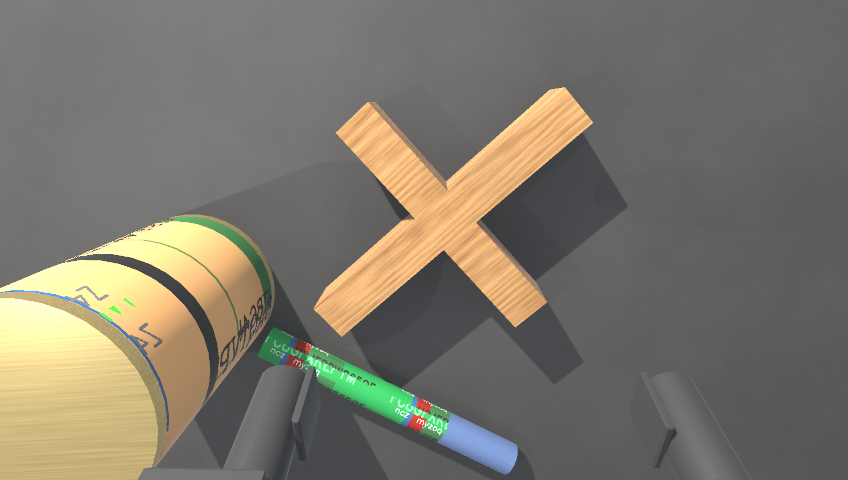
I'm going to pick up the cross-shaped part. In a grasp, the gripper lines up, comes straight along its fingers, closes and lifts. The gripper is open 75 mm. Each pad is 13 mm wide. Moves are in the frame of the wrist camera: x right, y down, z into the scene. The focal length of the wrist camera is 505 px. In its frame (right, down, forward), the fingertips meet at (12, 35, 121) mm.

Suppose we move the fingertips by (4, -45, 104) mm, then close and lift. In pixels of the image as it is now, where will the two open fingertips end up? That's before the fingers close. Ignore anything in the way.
(376, 217) and (545, 219)

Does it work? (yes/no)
yes

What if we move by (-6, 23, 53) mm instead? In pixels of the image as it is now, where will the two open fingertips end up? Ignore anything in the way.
(334, 406) and (552, 410)

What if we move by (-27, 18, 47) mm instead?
(265, 398) and (491, 403)

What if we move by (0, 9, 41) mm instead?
(345, 376) and (580, 380)

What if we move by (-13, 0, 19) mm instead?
(287, 366) and (559, 370)
